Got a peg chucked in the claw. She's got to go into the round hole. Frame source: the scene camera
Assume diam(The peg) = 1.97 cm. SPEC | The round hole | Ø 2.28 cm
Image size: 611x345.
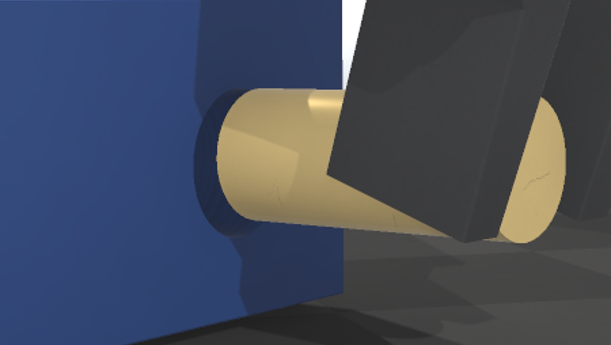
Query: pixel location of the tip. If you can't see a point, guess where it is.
[260, 154]
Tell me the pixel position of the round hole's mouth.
[239, 163]
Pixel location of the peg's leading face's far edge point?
[302, 156]
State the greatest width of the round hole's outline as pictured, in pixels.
150 px
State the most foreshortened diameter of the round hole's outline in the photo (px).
89 px
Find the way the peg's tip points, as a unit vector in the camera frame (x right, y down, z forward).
[-0.73, -0.10, 0.67]
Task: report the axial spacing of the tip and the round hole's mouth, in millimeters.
4.9 mm
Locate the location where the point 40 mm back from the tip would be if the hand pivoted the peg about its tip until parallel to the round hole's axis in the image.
[499, 164]
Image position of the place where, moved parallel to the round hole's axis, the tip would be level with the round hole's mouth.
[234, 153]
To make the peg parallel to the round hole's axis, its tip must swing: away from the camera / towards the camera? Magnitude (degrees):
Towards, 5°
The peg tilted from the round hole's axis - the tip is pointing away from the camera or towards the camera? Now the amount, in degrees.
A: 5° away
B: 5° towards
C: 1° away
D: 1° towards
A
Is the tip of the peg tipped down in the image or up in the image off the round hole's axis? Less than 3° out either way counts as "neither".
neither
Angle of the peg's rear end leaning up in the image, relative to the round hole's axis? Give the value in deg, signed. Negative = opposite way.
-1
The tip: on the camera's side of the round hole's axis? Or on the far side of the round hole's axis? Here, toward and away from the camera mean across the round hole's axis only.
Camera's side
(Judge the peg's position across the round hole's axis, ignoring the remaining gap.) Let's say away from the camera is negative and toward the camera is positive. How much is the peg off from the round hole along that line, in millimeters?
+1.3 mm
